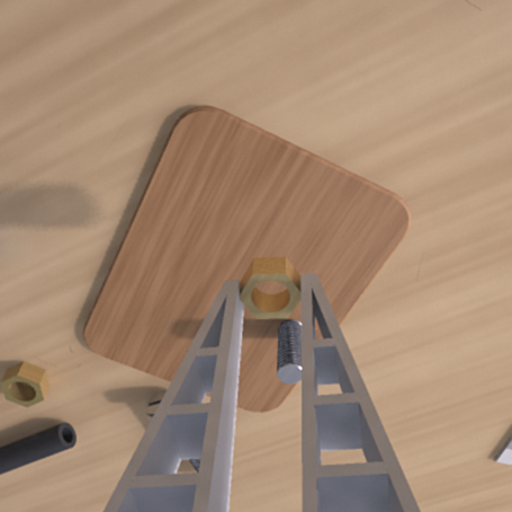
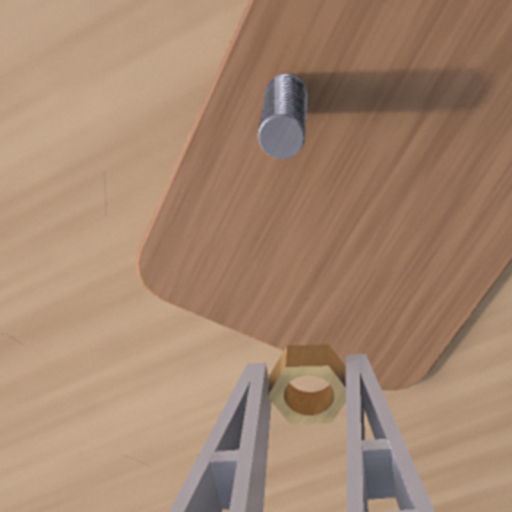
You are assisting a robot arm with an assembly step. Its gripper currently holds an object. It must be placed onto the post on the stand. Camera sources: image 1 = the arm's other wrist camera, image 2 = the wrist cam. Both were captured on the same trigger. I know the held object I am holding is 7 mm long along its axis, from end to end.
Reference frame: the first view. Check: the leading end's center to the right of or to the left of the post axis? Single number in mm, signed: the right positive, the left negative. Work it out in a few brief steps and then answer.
Leading end at [271, 279], post at [290, 374]
Gap along the axis ≈ 10.7 mm
Pushed straight on, it lands at [272, 253]
Its miss has a component of 20.6 px to the left
Scale that way ≈ 3.78 px/mm
Offset = 20.6 / 3.78 = 5.4 mm
Final answer: -5.4
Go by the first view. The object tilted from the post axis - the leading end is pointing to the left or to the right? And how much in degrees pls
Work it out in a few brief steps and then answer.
Leading end at [271, 279]
10 mm back along its center line: [270, 305]
If it were straight, that would be at [270, 305]
The difference has a component of 0.1 px to the right
At about 4.49 px/mm, that's 0.1 / 4.49 = 0.0 mm
Its rear end leans asin(0.0 / 10) = 0° that way
Final answer: 0°
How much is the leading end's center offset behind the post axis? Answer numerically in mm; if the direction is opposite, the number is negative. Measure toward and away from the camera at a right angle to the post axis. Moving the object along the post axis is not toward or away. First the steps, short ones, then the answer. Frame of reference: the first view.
The first view: leading end at [271, 279], post at [290, 374]
The second view: leading end at [309, 372], post at [281, 137]
Let g be the gap along the axis, d the offset away from the first view's camera, and s the offset to the right in the first view
s ≈ -5.5 mm
In the first view it looks -22.0 mm out along the axis: 0.69 g + 0.73 d + 0.01 s = -22.0
In the second view it looks 40.5 mm out along the axis: 0.39 g - 0.91 d + 0.11 s = 40.5
Solving: g = 11.0 mm, d = -40.5 mm
Final answer: -40.5
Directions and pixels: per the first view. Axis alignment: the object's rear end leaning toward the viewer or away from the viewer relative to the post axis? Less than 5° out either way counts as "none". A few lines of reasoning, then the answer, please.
If it were straight, the object would be seen about 35° from end-on
It's seen about 36° from end-on
Its rear end leans 36 - 35 = 1° away from the viewer, so its leading end points toward the viewer
Final answer: none
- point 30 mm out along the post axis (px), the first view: [289, 459]
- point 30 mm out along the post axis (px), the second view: [270, 224]
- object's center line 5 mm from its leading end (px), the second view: [309, 389]
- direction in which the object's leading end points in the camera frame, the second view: [0.03, -0.58, 0.81]
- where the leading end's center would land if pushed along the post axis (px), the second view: [311, 338]
